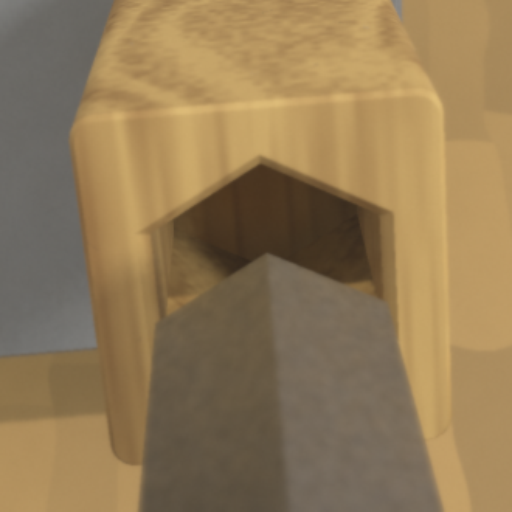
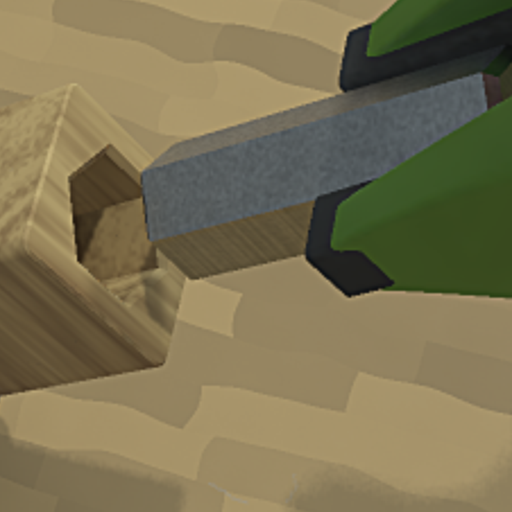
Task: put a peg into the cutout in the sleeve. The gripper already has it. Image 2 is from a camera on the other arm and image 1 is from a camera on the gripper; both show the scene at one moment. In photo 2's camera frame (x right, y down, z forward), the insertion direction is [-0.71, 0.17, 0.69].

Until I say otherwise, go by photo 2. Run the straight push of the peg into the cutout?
Yes. It's lined up and straight, so push it straight in.
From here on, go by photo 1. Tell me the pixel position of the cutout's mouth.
(270, 288)
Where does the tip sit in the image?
(275, 360)
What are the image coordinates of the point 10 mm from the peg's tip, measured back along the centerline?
(284, 457)
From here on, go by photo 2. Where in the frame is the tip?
(175, 213)
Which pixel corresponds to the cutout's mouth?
(119, 225)
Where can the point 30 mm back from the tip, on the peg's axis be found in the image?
(390, 156)
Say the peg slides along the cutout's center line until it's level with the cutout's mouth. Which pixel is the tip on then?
(122, 227)
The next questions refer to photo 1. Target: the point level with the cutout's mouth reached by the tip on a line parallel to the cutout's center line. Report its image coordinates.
(270, 295)
